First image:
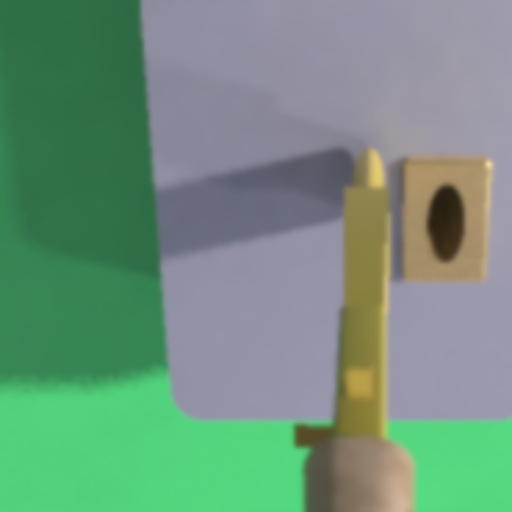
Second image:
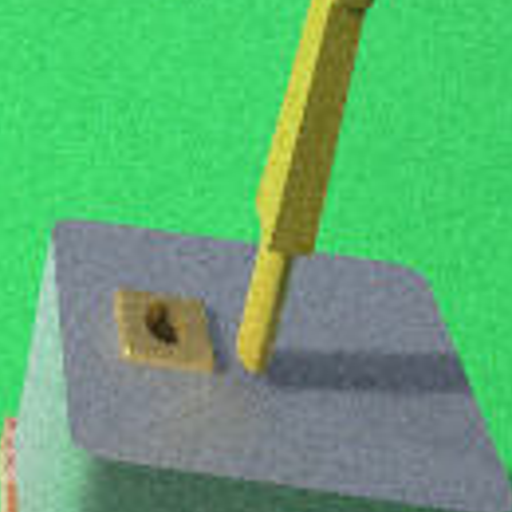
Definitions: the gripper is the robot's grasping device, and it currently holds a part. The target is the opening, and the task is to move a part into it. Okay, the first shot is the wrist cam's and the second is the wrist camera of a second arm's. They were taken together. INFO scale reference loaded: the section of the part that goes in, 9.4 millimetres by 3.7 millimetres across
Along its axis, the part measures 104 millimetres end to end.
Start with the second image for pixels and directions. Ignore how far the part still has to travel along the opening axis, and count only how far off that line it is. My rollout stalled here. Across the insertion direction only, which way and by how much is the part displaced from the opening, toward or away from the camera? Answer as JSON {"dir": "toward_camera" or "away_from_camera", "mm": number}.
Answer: {"dir": "toward_camera", "mm": 4}
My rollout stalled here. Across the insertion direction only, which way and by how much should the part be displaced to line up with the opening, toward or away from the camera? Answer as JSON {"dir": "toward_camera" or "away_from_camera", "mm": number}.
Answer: {"dir": "away_from_camera", "mm": 4}
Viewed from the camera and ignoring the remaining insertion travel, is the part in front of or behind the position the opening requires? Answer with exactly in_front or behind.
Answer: in_front
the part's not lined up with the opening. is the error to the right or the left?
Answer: to the right
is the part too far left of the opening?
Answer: no
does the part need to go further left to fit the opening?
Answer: yes
